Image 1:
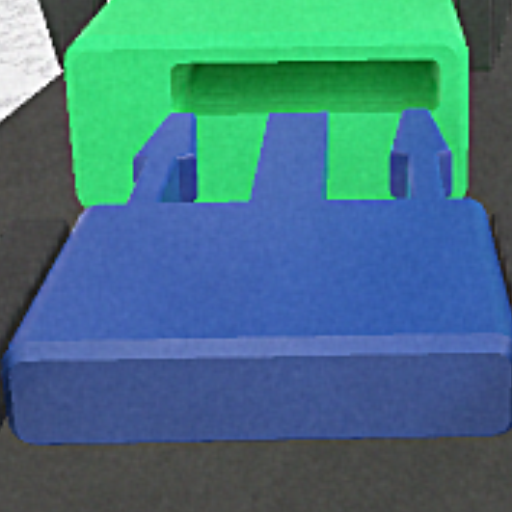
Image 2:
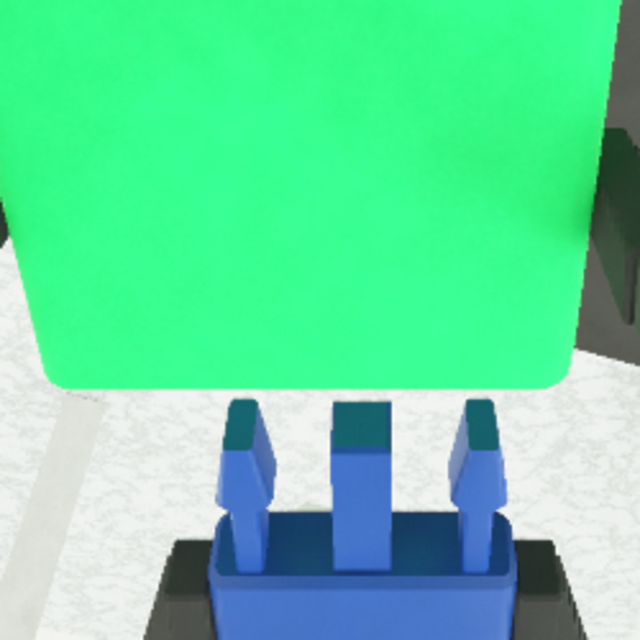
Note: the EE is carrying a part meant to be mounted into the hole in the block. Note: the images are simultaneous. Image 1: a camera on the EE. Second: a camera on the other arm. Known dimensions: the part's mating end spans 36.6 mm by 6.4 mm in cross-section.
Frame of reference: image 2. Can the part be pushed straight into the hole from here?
Yes. It's lined up and straight, so slide it straight in.
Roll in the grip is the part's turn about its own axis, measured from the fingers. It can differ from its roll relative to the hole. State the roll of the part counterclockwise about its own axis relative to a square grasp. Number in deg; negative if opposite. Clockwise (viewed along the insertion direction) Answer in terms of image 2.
0
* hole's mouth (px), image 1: (305, 87)
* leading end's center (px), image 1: (299, 134)
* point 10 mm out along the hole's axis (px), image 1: (301, 115)
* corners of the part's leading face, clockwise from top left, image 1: (166, 113), (430, 108), (430, 155), (169, 160)
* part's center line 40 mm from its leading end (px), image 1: (272, 328)
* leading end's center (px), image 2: (361, 424)
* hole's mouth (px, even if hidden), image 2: (359, 334)
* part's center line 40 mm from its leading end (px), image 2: (364, 606)
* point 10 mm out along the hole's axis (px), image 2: (360, 391)
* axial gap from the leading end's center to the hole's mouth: 16 mm
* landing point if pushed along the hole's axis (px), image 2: (359, 334)
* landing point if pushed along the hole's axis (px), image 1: (305, 87)
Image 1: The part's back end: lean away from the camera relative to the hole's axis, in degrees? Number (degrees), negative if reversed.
0
